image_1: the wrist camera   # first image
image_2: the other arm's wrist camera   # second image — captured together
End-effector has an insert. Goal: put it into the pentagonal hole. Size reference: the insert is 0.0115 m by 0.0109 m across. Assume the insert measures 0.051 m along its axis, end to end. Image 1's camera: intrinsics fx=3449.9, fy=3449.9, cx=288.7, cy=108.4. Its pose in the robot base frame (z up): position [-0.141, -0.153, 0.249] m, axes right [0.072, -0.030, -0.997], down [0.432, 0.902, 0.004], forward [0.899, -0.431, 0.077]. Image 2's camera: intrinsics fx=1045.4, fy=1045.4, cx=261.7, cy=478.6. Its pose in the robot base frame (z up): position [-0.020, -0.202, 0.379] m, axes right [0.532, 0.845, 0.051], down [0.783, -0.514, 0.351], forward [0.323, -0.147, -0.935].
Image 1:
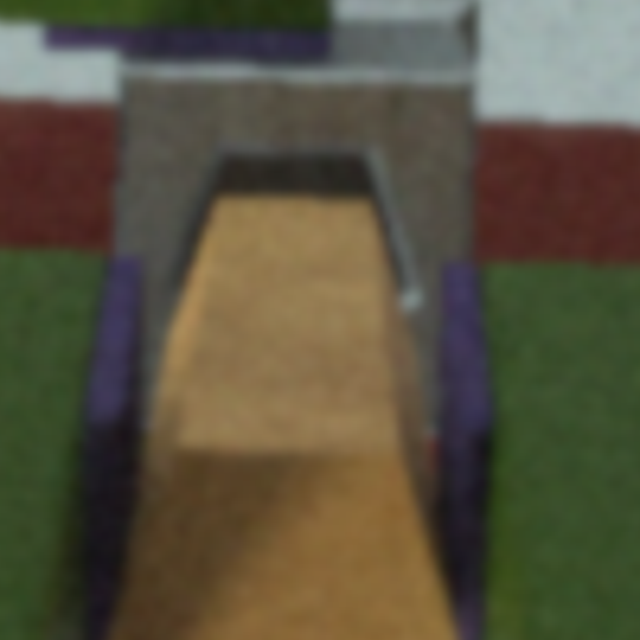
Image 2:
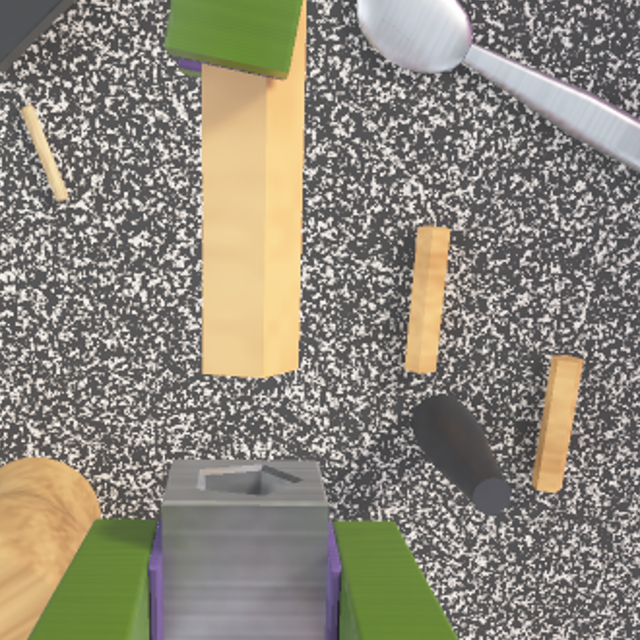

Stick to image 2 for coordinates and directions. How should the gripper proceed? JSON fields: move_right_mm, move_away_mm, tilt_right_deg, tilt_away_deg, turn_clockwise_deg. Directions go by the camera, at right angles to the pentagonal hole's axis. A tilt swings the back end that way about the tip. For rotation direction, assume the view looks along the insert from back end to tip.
{"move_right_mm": 0.0, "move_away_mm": 0.0, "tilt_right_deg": 0, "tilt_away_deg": 0, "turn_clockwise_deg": 0}
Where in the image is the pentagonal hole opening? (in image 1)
[293, 253]
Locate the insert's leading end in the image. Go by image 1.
[292, 302]
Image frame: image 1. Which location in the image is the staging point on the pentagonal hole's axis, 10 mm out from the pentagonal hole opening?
[292, 289]
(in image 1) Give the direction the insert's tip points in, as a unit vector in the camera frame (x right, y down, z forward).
[0.01, -0.13, 0.99]
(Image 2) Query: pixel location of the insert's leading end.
[246, 368]
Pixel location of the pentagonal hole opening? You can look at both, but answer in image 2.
[245, 479]
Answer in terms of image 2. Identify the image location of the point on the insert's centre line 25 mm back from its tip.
[248, 142]
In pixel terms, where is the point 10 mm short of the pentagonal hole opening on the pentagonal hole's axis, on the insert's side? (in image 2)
[246, 397]
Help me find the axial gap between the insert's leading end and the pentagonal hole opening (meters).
0.0133 m
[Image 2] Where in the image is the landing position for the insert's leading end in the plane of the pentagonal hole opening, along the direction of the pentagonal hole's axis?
[245, 479]
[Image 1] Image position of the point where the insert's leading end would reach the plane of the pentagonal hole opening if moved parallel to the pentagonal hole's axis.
[293, 253]
